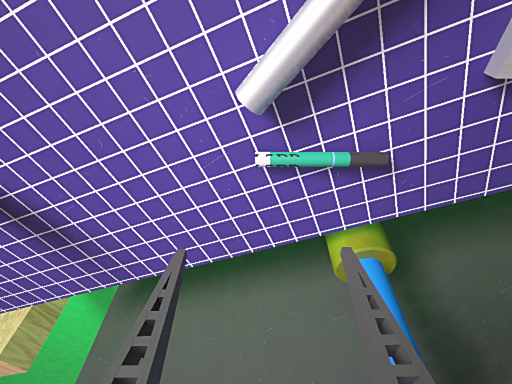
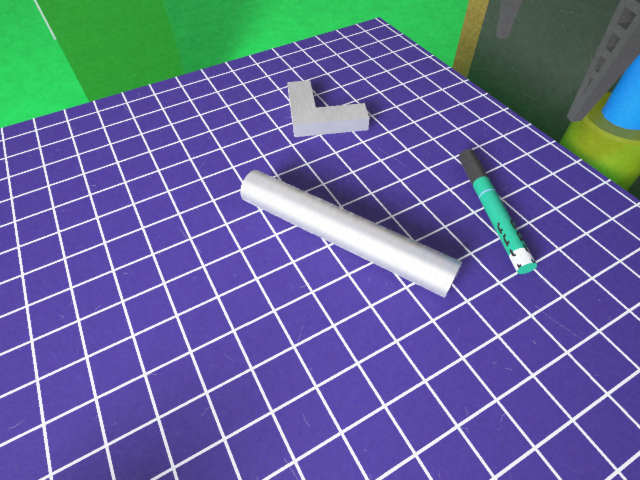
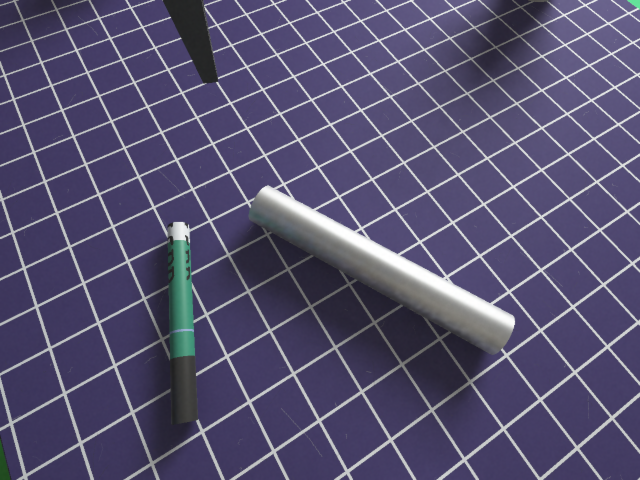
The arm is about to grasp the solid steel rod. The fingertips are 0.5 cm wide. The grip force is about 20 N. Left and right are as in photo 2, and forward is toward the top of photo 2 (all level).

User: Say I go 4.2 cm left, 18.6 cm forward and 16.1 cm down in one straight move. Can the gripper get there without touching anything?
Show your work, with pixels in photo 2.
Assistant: Path of the gripper's tip: (533, 73) to (379, 118)
Height above the table: 18.3 cm to 2.3 cm
Nothing is in the way.
Answer: Yes
